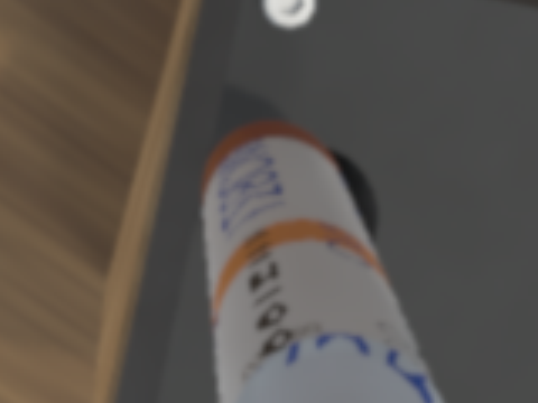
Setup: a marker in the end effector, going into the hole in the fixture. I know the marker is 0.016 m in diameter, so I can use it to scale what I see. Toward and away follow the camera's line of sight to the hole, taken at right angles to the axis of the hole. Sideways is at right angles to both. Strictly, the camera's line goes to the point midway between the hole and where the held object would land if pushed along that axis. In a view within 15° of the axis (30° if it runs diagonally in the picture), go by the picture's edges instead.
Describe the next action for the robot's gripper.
Tilt the marker's back end 3 degrees to the right, pivoting on its leading end. Shift the marker 3 mm to the right and 7 mm further from the camera. Then guide it straight in.
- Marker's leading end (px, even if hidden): [270, 189]
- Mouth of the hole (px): [310, 216]
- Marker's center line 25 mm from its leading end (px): [290, 265]
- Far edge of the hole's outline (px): [342, 279]
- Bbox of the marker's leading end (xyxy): [210, 127, 331, 252]
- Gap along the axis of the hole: 8 mm
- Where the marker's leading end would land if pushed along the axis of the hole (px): [262, 170]
